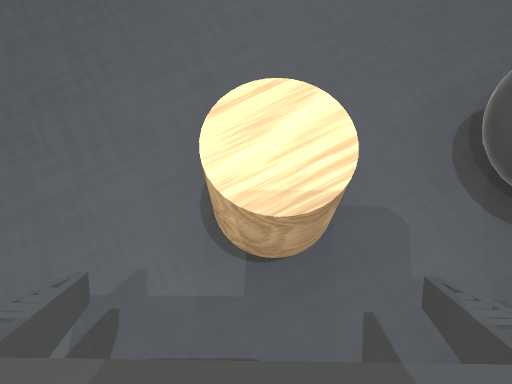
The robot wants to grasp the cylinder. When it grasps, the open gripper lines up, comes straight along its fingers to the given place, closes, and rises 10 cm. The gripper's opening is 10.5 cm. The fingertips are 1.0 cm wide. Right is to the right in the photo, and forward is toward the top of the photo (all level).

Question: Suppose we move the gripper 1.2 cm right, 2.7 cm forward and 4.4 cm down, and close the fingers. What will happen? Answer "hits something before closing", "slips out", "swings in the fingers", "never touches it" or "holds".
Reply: slips out

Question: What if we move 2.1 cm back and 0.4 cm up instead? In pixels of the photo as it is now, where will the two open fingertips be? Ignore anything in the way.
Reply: (72, 358) and (439, 363)

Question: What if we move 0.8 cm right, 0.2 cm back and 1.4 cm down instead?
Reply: (126, 301) and (431, 305)
